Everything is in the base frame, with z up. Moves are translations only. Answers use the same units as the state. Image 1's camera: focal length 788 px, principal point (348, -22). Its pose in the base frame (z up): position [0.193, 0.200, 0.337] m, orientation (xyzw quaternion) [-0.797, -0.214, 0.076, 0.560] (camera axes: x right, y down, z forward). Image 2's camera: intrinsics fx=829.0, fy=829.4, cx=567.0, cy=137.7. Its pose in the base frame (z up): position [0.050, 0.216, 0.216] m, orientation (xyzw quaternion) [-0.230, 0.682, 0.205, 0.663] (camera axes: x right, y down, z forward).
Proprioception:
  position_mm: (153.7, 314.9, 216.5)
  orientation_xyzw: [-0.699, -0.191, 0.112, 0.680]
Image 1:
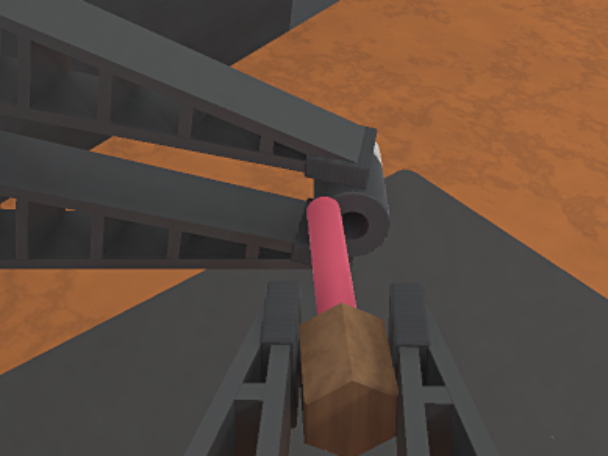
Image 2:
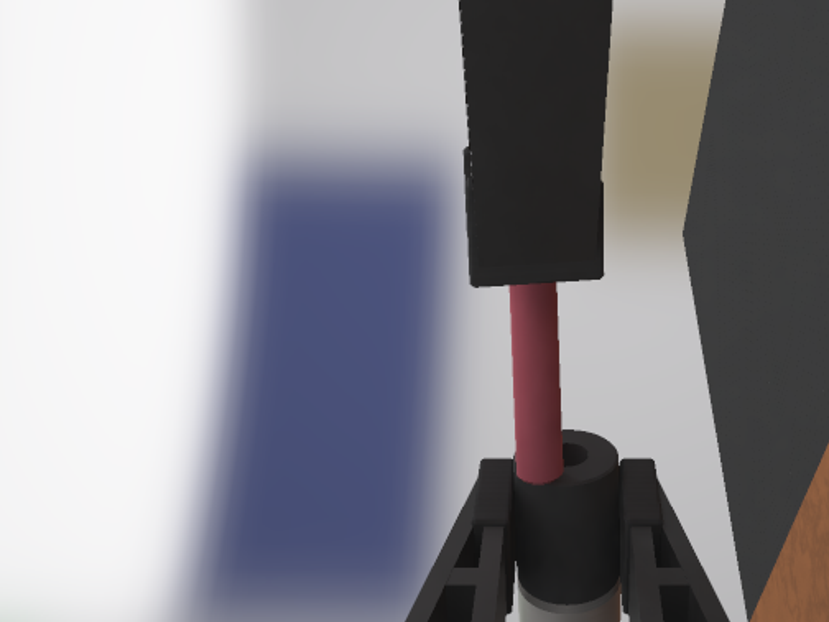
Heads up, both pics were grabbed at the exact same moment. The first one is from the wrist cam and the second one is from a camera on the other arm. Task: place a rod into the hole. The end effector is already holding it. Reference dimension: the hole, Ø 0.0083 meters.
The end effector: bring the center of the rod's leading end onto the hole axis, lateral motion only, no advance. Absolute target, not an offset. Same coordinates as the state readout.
(160.7, 318.2, 211.8)
